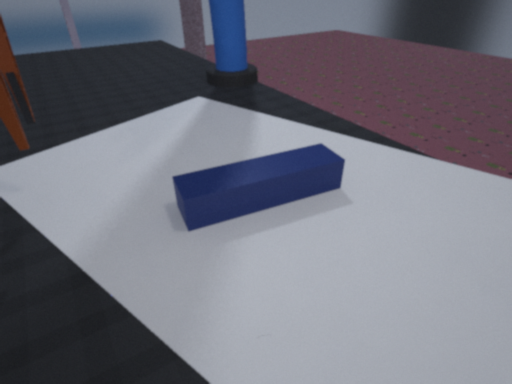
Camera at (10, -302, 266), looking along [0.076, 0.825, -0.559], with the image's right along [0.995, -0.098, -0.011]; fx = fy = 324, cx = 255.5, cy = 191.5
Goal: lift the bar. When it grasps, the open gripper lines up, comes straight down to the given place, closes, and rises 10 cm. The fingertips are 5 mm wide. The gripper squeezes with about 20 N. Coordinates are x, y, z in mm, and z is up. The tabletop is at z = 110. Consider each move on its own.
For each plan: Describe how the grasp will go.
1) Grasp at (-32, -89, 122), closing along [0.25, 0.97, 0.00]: It slips out as the fingers close.
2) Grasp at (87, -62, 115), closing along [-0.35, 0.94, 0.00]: It's held firmly, and lifts cleanly.
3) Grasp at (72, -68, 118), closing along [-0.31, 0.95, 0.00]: It's held firmly, and lifts cleanly.
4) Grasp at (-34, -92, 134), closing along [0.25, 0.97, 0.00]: A finger catches its edge, and pushes it aside.
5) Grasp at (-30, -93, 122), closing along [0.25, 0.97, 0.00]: It slips out as the fingers close.
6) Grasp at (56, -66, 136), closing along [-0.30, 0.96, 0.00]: A finger hits the bar on the way in.
